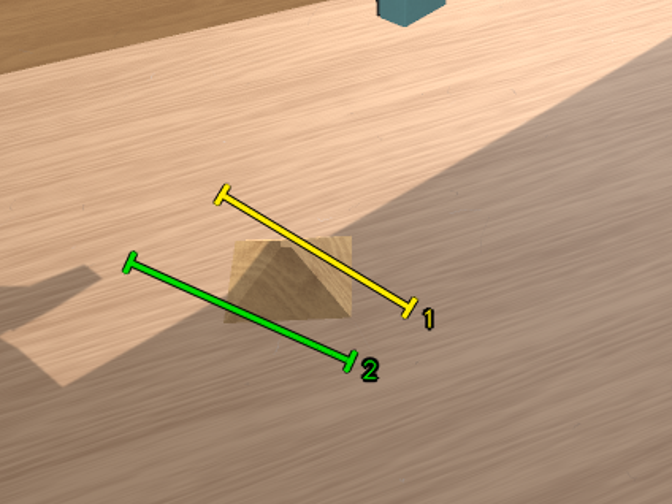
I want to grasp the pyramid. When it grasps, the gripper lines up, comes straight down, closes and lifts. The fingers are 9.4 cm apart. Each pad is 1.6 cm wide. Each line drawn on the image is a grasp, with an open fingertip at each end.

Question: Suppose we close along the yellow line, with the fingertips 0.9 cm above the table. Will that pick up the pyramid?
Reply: No.
